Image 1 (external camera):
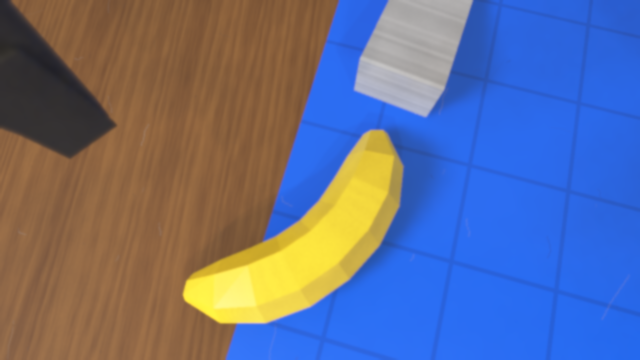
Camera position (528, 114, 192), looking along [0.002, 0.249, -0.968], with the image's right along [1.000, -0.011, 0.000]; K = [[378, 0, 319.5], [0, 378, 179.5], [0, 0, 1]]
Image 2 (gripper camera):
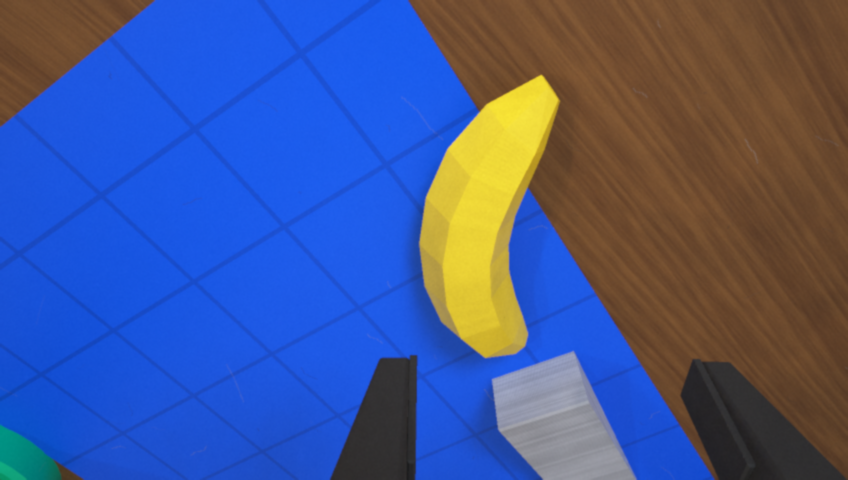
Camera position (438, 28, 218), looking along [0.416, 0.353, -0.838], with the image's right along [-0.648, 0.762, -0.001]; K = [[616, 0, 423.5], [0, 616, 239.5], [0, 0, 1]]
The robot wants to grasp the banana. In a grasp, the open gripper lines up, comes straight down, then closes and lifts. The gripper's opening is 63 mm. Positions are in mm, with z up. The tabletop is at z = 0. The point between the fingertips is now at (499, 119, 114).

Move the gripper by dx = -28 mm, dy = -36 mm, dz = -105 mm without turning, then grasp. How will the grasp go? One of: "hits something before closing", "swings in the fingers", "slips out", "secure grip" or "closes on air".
closes on air

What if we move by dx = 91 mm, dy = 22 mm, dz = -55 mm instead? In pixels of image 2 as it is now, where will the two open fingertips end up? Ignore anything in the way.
(310, 426) and (475, 428)

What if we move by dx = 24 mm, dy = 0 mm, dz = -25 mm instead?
(364, 354) and (585, 357)
